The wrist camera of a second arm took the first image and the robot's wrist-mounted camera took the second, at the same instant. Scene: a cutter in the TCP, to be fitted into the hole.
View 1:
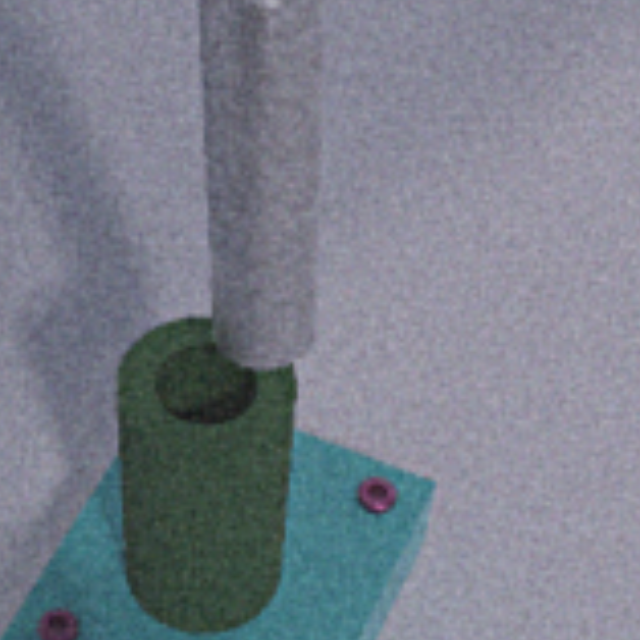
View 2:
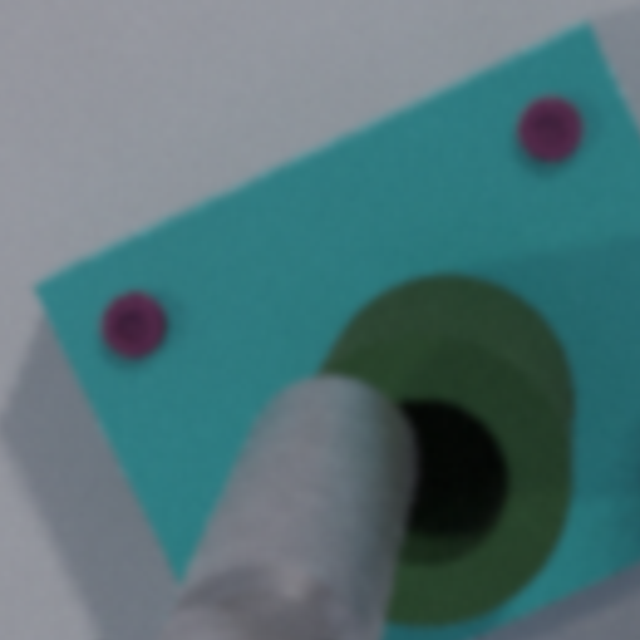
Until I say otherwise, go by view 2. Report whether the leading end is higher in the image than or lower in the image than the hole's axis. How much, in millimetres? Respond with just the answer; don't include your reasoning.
2.5 mm higher
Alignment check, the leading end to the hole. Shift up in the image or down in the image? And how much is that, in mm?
2.5 mm down
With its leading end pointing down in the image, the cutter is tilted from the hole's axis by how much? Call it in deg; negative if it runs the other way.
-4
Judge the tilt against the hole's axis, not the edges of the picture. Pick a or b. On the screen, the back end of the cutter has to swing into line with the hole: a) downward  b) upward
b
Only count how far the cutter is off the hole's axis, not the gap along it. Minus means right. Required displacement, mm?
-5.1 mm
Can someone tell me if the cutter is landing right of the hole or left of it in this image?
It's landing left of it.
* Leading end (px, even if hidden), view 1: (264, 338)
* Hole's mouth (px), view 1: (206, 383)
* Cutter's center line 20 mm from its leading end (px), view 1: (262, 176)
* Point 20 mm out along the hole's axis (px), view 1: (209, 239)
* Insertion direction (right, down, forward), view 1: [0.00, 0.56, 0.83]
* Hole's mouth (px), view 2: (424, 482)
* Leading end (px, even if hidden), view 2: (332, 456)
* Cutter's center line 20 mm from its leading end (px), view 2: (302, 547)
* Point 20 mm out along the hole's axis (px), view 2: (405, 547)
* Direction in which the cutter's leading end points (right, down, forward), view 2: [0.00, -0.19, 0.98]
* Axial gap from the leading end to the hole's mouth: 5.4 mm
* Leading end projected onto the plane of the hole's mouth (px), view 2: (339, 441)
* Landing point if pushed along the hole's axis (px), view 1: (262, 373)
